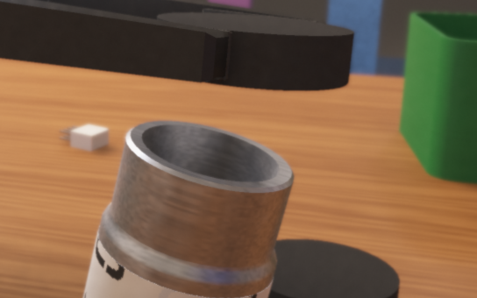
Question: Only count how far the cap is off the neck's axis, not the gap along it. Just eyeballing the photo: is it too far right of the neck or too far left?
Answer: It's too far right.
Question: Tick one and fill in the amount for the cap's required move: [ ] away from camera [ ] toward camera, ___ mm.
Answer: Toward camera, 8 mm
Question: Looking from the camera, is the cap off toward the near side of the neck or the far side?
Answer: Far side
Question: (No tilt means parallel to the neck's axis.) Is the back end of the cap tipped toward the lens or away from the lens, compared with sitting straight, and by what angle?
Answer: Away from the lens, 5.0°
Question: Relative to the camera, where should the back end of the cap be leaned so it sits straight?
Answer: Toward the camera
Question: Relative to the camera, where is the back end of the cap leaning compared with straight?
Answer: Away from the camera
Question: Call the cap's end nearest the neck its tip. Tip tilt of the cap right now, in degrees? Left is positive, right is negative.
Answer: -8.8°
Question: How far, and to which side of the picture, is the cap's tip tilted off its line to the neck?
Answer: 8.8° to the right
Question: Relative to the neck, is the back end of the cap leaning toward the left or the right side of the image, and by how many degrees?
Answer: Toward the left side, 8.8 degrees
